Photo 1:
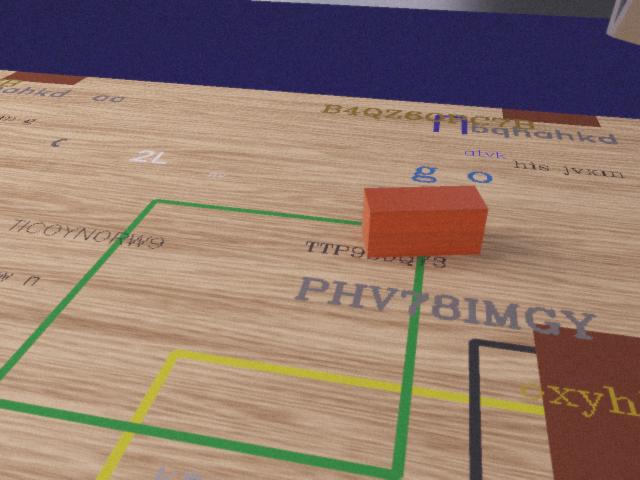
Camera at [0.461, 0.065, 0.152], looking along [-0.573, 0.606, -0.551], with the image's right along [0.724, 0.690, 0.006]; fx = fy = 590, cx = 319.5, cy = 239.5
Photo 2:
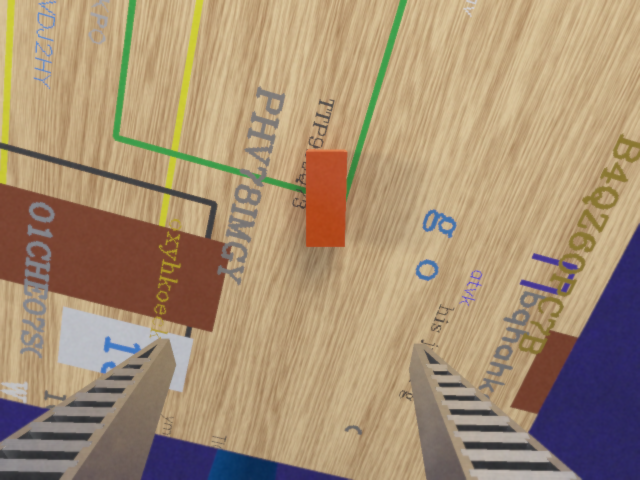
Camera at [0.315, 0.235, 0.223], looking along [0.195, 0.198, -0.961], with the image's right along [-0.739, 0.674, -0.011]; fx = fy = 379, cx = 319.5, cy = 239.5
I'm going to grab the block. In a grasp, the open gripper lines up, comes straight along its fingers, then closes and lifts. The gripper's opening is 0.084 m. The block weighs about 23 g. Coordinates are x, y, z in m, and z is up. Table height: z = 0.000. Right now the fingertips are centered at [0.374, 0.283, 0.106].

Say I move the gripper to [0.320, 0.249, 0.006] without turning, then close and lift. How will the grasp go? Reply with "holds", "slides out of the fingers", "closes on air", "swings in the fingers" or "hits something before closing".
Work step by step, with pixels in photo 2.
Open fingertips: [259, 154] and [409, 157]
Their height above the table: 0.006 m
Way in: clear.
The fingers overlap it by 0.021 m from their tips.
Width at the pads: 0.022 m
Once gripped, the pads press on it head-on.
Weight: about 23 g
Center of mass: [325, 197]
The pads can hold that.
Answer: holds

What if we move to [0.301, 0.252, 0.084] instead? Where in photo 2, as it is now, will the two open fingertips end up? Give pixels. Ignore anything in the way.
[267, 139] and [504, 143]

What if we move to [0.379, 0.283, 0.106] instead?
[162, 358] and [399, 363]
